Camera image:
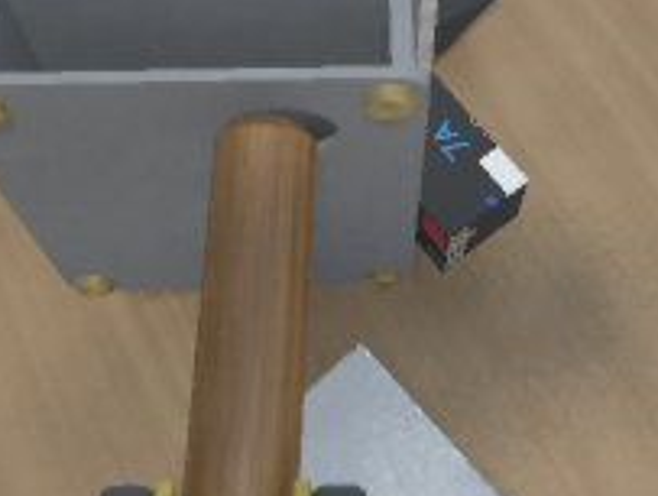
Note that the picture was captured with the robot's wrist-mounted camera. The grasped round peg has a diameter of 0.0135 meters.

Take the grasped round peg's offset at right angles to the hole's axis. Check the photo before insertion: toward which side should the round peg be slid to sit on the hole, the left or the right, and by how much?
The right, 2 mm
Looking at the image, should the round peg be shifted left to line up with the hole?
No
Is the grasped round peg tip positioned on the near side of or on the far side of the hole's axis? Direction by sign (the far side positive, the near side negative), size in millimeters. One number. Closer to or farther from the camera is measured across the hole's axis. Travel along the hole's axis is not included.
-8
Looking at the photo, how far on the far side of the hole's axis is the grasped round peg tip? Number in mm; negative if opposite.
-8
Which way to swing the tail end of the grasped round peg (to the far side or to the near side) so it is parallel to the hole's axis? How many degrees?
6 deg to the near side
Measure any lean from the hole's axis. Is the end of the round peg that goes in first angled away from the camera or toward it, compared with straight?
toward
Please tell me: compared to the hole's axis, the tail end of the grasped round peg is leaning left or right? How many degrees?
2 deg left
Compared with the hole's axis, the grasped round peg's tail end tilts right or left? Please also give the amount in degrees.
2 deg left
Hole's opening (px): (282, 134)
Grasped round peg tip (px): (267, 127)
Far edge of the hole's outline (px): (281, 157)
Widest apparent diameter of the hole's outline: 115 px
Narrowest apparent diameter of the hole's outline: 48 px
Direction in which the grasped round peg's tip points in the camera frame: [0.02, -0.91, 0.42]
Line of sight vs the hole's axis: 65 deg
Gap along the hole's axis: 3 mm
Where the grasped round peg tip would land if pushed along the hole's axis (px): (267, 107)
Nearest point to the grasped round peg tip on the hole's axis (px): (281, 153)
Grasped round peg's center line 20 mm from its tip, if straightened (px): (263, 274)
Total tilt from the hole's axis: 7 deg
